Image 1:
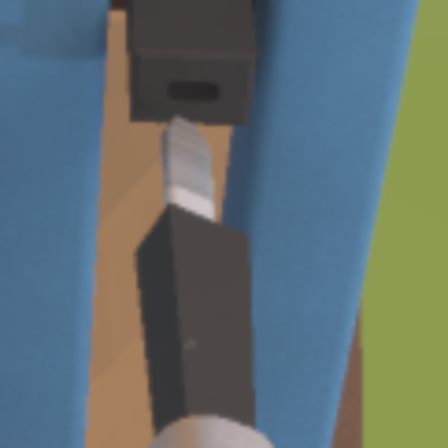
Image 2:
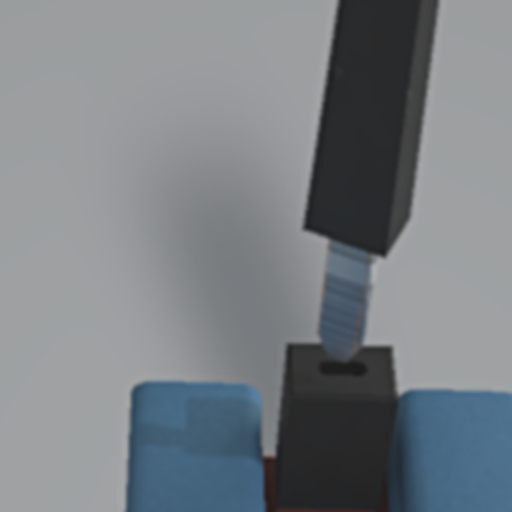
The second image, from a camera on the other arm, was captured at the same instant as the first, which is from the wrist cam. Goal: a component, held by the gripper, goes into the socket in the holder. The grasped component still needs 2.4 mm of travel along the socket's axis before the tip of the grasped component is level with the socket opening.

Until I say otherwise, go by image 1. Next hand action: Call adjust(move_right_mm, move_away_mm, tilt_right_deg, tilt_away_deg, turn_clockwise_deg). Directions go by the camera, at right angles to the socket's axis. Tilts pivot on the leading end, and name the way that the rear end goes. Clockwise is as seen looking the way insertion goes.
adjust(0.8, -1.0, 0, 0, -26)
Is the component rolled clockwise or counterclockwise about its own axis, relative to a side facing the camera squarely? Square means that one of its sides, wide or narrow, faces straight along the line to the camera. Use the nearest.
Clockwise
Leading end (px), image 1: [183, 123]
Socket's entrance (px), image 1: [192, 91]
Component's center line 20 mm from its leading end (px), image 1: [196, 310]
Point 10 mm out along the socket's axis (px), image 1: [199, 179]
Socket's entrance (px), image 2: [342, 368]
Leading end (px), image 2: [337, 356]
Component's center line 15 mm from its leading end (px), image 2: [359, 204]
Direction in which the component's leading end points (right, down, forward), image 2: [-0.08, 0.60, 0.80]
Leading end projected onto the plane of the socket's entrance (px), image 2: [334, 377]
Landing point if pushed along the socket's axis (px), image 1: [182, 103]
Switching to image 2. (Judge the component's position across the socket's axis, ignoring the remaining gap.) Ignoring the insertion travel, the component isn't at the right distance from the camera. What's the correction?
Move it farther from the camera.
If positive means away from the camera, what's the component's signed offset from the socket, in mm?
-1 mm
